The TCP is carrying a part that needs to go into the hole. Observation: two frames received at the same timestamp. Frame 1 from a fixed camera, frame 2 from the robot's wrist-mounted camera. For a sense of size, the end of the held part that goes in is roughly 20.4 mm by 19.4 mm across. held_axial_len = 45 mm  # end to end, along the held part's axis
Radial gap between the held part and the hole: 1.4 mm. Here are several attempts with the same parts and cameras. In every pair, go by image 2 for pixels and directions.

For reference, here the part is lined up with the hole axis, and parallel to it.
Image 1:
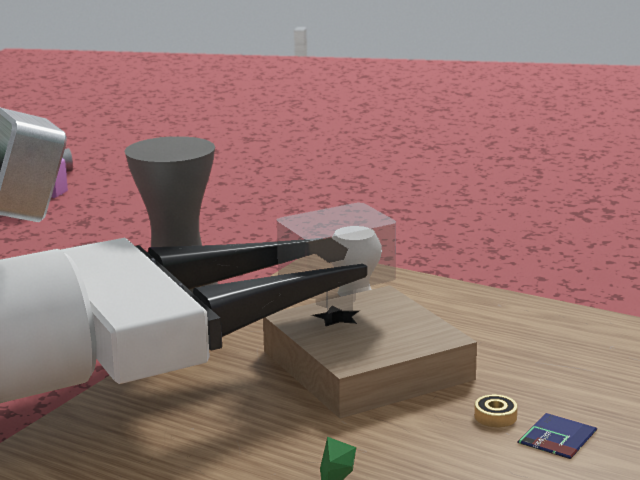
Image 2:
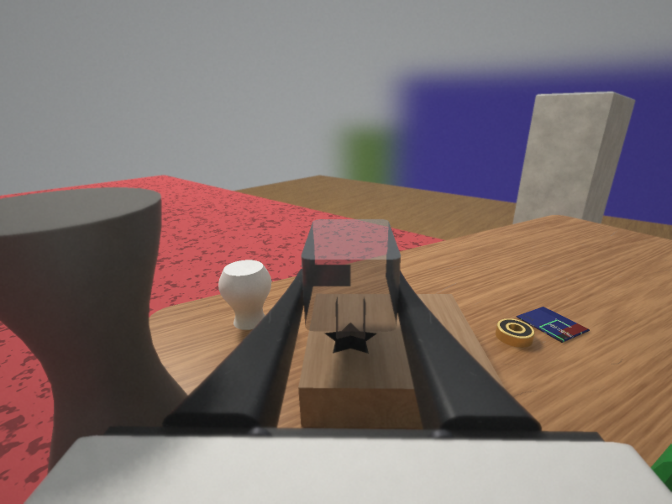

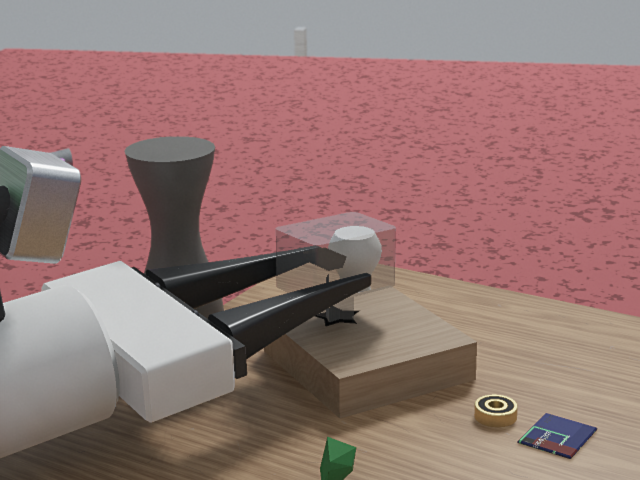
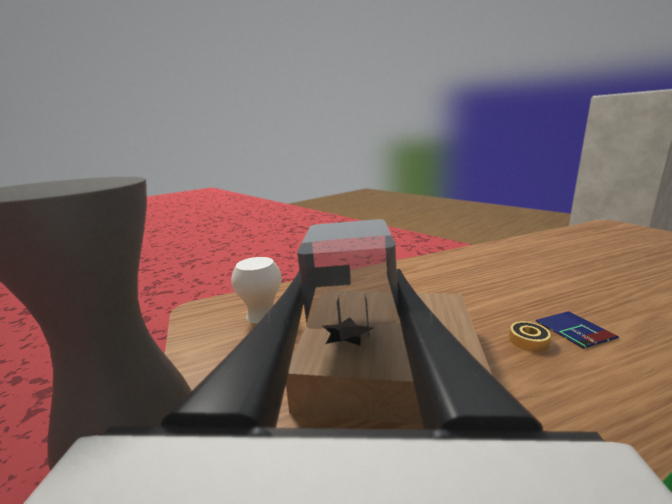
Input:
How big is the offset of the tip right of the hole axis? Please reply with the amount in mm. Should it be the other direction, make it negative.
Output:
4.0

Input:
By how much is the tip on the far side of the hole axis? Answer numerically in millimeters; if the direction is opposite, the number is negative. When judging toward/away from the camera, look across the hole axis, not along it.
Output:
-3.9

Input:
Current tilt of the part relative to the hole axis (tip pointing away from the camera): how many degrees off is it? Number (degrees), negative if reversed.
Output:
-3
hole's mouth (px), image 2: (346, 331)

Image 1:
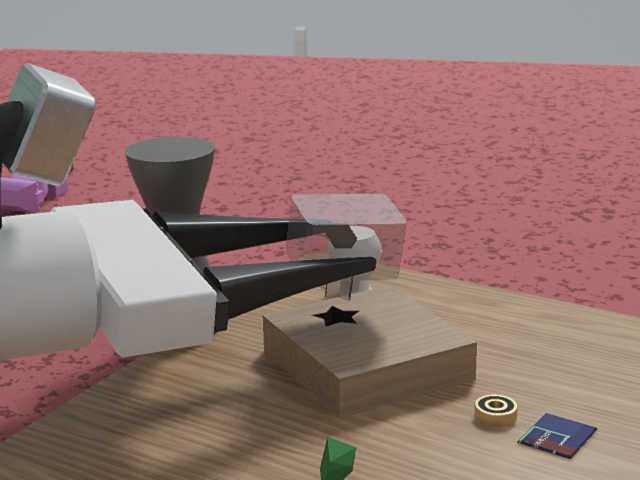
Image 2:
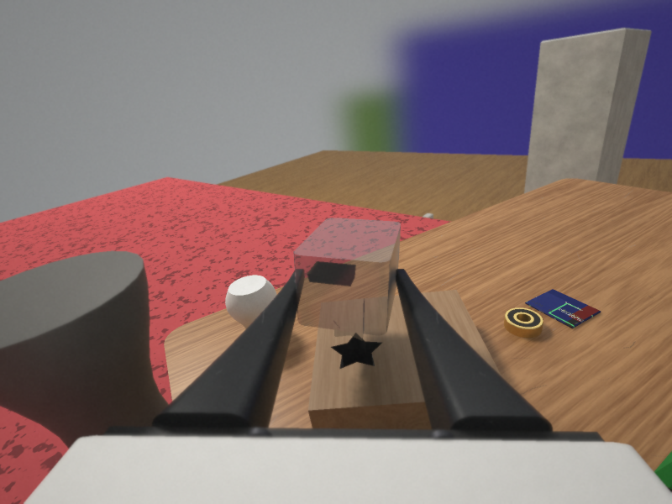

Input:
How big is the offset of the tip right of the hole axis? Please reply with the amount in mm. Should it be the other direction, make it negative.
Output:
-0.4

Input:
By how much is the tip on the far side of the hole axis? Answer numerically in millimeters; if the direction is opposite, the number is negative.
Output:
0.8

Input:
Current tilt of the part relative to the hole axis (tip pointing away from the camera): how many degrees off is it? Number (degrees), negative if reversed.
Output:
-4
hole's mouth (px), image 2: (356, 350)
